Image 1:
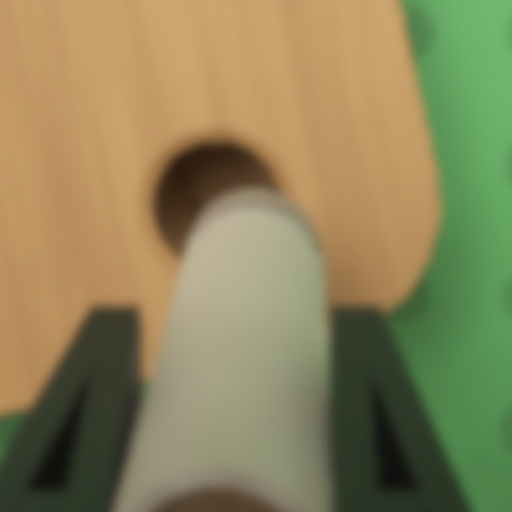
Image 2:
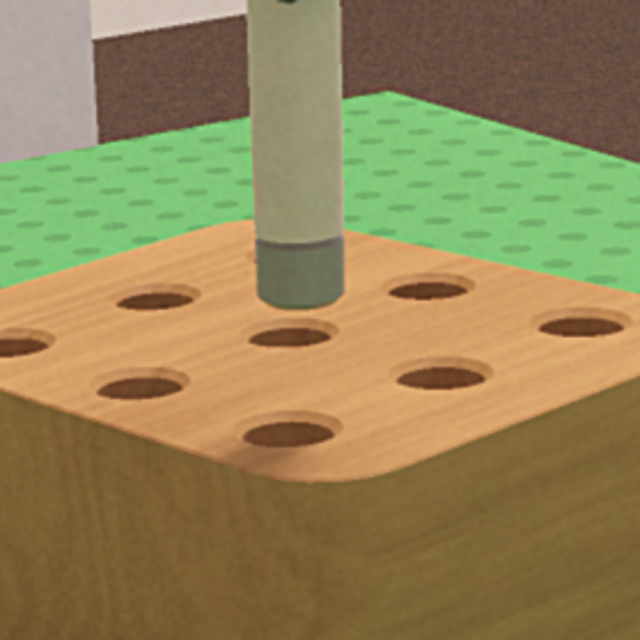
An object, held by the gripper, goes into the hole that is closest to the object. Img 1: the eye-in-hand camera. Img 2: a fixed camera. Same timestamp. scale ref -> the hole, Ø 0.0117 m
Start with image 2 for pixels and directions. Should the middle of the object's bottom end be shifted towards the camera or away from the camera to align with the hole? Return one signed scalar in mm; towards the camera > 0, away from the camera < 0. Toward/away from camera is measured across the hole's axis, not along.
-3.4
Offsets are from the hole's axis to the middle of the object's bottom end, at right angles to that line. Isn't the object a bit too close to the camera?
Yes
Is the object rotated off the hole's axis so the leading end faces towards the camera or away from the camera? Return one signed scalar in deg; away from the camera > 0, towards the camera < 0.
0.0
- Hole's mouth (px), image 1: (216, 208)
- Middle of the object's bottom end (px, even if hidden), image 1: (255, 256)
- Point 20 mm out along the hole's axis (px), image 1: (203, 262)
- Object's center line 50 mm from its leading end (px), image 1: (229, 479)
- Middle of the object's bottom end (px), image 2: (301, 300)
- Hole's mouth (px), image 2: (287, 428)
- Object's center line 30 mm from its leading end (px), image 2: (294, 58)
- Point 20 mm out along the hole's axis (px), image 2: (283, 277)
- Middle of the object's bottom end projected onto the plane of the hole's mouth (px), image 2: (304, 436)
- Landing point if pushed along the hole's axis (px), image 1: (260, 208)
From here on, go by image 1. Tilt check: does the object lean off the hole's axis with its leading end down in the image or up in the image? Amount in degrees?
0.0°
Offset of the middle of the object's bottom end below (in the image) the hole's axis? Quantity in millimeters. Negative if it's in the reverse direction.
0.0
